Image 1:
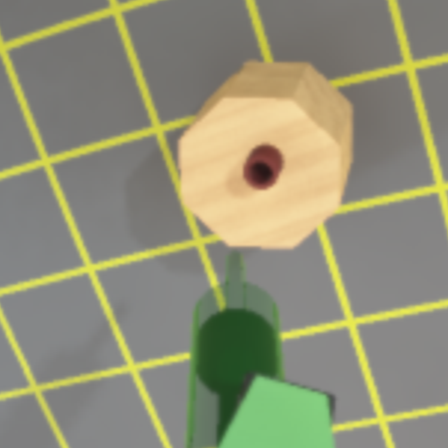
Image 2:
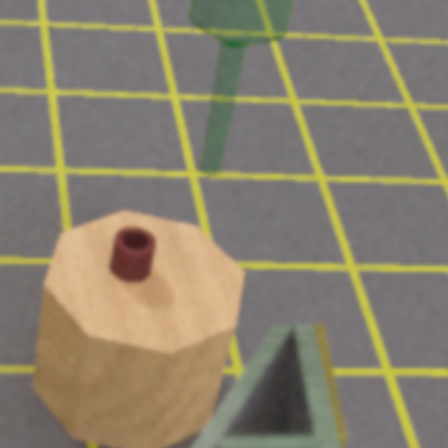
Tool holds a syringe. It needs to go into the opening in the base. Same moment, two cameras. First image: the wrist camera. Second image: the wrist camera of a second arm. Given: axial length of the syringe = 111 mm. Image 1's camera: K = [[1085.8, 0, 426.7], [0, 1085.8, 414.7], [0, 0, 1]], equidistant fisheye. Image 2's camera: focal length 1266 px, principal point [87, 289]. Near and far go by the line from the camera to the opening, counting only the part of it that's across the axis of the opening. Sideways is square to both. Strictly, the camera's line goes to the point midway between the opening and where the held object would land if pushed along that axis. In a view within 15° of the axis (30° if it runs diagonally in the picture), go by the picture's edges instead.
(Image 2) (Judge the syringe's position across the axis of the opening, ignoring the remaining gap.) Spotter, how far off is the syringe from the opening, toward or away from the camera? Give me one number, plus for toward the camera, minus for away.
+2.0 mm

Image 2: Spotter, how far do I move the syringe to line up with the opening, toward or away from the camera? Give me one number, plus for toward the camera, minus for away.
-2.0 mm

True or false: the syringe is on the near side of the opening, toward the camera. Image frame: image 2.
True

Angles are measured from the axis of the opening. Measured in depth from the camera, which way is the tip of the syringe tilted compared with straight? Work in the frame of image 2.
Toward the camera

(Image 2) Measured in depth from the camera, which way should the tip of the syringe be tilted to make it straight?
Away from the camera

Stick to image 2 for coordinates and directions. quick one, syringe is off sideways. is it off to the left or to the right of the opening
to the right

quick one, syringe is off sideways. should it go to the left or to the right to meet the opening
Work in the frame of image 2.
to the left
